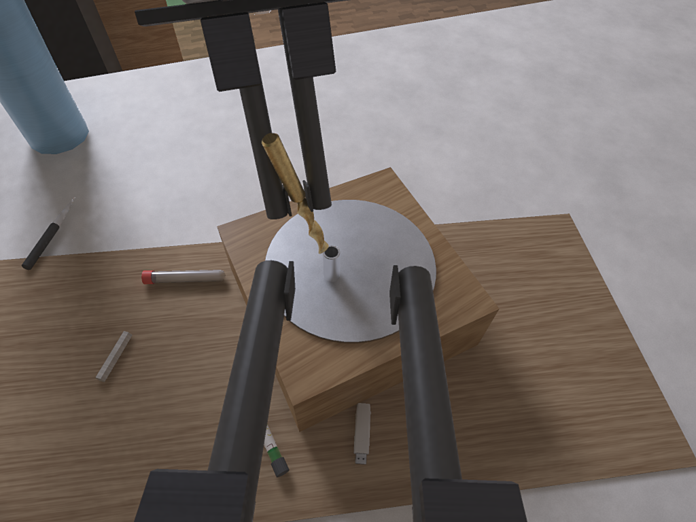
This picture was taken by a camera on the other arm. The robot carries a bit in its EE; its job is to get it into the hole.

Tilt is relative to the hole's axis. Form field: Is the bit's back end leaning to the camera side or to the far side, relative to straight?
The back end leans 3° to the camera side.

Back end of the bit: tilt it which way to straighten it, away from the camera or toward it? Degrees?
Away from the camera, 3°

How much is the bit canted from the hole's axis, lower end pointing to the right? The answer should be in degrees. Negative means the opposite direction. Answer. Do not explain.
14

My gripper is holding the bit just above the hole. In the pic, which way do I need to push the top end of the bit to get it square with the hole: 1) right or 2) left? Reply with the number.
1

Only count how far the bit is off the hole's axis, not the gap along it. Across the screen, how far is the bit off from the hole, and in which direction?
5 mm to the left

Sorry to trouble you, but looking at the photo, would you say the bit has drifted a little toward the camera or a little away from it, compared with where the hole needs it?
toward

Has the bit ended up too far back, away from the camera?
No

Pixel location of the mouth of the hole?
x=331, y=252

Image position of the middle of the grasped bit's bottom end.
x=323, y=249

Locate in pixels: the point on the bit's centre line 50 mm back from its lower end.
x=301, y=204

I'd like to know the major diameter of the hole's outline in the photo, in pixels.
14 px

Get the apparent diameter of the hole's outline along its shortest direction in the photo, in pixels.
11 px

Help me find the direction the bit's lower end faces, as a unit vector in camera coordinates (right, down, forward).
[0.21, 0.51, 0.83]

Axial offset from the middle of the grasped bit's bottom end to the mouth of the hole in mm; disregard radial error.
9 mm

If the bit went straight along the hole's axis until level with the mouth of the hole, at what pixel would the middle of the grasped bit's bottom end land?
x=323, y=256

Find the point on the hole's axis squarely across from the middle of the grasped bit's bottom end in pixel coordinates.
x=331, y=244

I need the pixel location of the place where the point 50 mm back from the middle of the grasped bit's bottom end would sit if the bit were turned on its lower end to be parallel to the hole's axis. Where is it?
x=321, y=199

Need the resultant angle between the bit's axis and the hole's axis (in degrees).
14°

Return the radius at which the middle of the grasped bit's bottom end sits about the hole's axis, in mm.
7 mm
